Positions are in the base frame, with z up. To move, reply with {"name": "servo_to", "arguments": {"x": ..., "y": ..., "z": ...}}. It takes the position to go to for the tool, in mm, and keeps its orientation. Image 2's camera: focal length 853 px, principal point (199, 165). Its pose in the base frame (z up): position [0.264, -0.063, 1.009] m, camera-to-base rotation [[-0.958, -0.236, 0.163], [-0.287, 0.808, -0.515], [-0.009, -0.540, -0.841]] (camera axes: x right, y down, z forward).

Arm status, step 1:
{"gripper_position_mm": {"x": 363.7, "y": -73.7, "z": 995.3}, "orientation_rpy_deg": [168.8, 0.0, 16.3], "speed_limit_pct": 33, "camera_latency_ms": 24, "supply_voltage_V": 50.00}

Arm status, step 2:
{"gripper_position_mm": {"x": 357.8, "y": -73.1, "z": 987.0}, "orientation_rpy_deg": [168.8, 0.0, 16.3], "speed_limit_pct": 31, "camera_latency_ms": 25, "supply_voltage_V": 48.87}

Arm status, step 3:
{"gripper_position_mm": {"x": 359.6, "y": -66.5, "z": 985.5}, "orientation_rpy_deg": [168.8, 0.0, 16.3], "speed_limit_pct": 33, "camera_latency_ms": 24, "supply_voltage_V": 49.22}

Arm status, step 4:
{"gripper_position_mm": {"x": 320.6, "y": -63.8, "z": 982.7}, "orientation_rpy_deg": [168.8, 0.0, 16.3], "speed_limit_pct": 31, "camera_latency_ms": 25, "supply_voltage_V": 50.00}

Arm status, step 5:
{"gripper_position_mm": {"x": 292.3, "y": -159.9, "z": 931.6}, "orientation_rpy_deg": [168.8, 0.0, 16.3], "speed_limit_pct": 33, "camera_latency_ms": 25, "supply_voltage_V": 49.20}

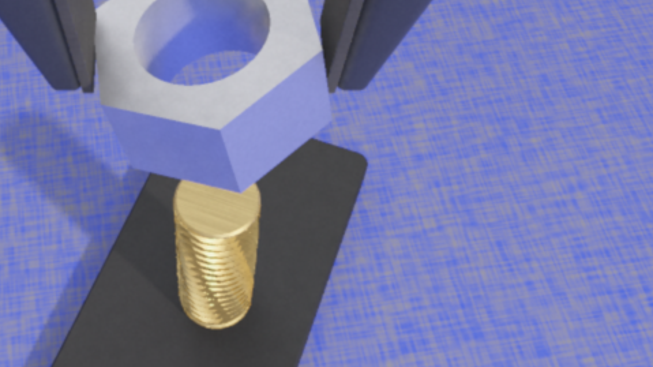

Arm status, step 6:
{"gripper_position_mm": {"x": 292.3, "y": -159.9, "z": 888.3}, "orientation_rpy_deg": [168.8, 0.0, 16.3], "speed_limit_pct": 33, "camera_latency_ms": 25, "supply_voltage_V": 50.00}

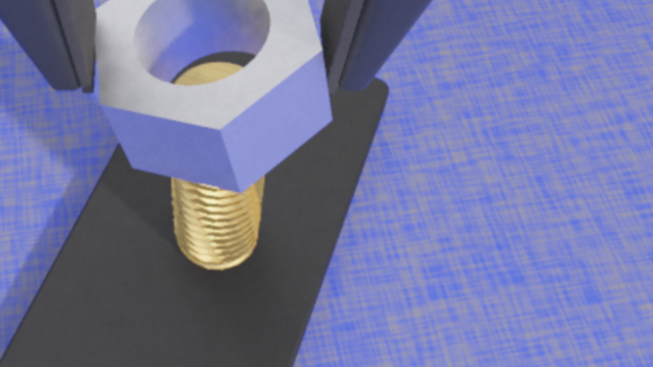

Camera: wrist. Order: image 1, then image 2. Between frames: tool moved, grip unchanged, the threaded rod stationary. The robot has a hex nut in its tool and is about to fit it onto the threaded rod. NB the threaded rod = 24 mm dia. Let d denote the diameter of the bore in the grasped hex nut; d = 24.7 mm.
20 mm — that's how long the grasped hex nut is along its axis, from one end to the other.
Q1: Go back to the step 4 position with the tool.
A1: {"name": "servo_to", "arguments": {"x": 320.6, "y": -63.8, "z": 982.7}}
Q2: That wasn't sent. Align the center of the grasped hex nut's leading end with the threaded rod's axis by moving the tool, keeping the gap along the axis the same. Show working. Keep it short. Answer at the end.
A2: Now at {"x": 292.3, "y": -159.9, "z": 888.3}
Move by {"x": 4.5, "y": -14.0, "z": 0.0}
x: 292.3 + 4.5 = 296.8
y: -159.9 - 14.0 = -173.9
z: 888.3 + 0.0 = 888.3
Answer: {"name": "servo_to", "arguments": {"x": 296.8, "y": -173.9, "z": 888.3}}
